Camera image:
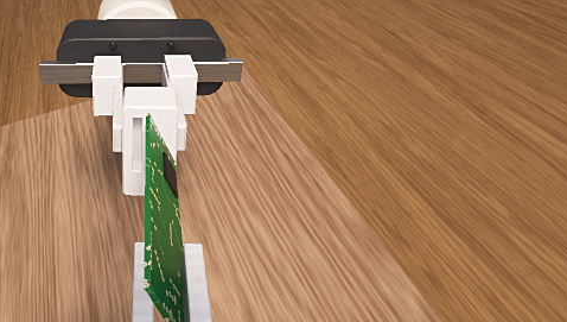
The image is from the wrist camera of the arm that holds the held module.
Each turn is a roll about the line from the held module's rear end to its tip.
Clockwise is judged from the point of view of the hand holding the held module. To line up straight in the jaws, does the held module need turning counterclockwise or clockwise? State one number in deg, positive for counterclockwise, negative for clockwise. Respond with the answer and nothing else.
-25

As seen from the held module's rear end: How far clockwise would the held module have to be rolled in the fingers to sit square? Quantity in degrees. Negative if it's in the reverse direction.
25

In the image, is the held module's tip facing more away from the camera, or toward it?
away
